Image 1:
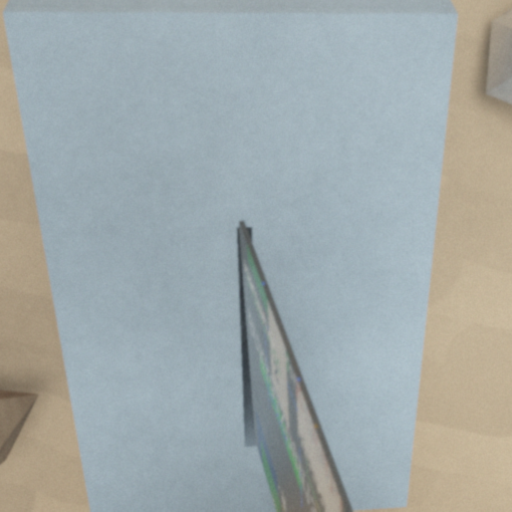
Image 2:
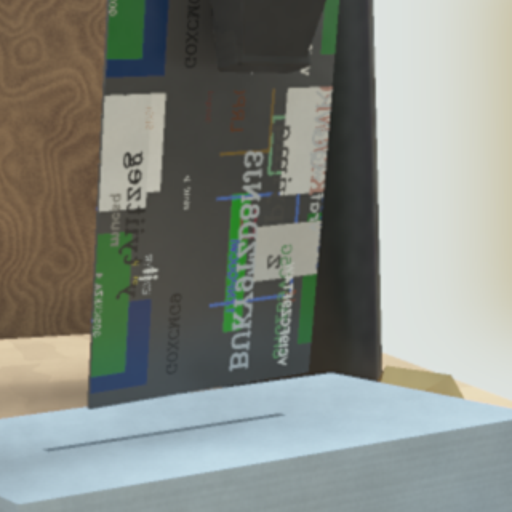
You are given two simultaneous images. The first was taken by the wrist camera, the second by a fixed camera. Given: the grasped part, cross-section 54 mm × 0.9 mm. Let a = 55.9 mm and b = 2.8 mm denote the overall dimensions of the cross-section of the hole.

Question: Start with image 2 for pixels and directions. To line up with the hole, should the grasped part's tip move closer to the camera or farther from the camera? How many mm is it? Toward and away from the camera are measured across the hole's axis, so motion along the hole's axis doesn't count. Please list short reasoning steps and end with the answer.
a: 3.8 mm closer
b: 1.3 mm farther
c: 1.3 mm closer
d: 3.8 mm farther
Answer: Image 2: leading end at [202, 389], hole at [169, 431]
Image 1: leading end at [250, 340], hole at [248, 346]
Let g be the gap along the axis, d the offset away from image 2's camera, and s the offset to the right in image 2
s ≈ 6.9 mm
In image 2 it looks 8.2 mm out along the axis: 0.98 g + 0.2 d = 8.2
In image 1 it looks 0.4 mm across the axis (right is positive): -0.85 d + 0.53 s = 0.4
Solving: g = 7.6 mm, d = 3.8 mm
Answer: a
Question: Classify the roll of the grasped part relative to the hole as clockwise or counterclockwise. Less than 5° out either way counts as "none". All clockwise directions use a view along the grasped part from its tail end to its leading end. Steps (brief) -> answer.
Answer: Across its leading end, its midline runs from [94, 408] to [302, 372]
Matched to the hole, that would run from [91, 407] to [304, 373]
So it's rolled about 2° counterclockwise
Answer: none
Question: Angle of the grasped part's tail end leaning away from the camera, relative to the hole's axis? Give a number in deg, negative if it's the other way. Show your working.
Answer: If it were straight, the grasped part would be seen about 80° from end-on
It's seen about 71° from end-on
Its tail end leans 80 - 71 = 9° closer to the camera, so its leading end points farther from the camera
Answer: -9
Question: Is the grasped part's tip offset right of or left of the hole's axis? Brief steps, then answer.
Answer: Leading end at [202, 389], hole at [169, 431]
Gap along the axis ≈ 7.6 mm
Pushed straight in, it lands at [203, 426]
Its miss has a component of 34.3 px right
Scale that way ≈ 4.97 px/mm
Offset = 34.3 / 4.97 = 6.9 mm
Answer: right
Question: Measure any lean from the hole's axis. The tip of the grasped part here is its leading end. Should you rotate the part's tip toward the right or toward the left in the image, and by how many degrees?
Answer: Toward the right, 5°
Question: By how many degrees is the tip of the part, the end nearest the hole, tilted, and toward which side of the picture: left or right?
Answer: 5° to the left
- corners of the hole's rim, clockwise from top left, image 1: [236, 227], [252, 226], [257, 446], [244, 446]
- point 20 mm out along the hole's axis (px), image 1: [250, 419]
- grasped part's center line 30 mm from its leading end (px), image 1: [289, 460]
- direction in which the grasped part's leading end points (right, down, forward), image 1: [-0.32, -0.56, 0.76]
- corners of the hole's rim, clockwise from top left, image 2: [41, 449], [279, 413], [287, 415], [48, 451]
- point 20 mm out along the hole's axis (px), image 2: [166, 332]
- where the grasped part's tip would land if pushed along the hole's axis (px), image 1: [249, 314]
